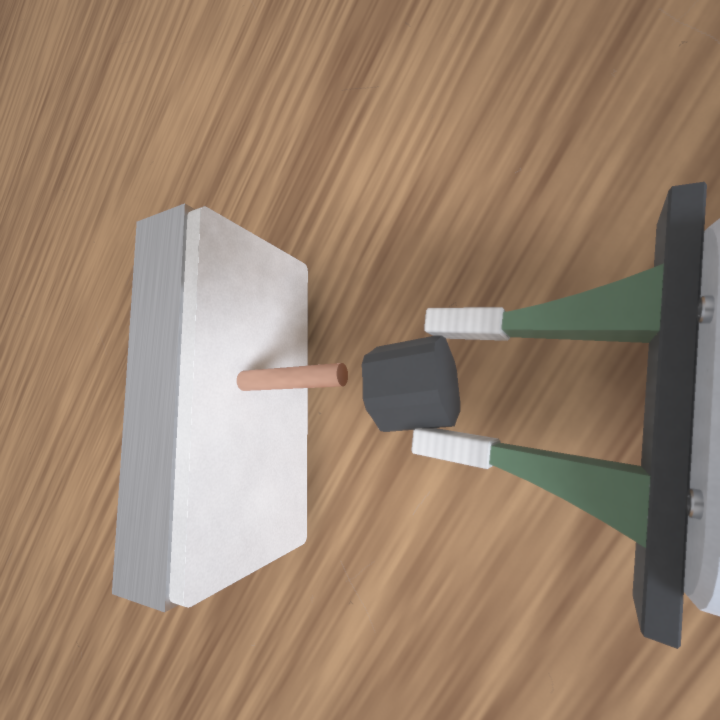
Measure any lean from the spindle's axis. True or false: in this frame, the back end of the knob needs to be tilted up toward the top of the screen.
False
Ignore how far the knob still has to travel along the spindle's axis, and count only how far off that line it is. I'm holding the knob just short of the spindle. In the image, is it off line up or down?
down
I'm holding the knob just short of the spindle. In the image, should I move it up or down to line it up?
up
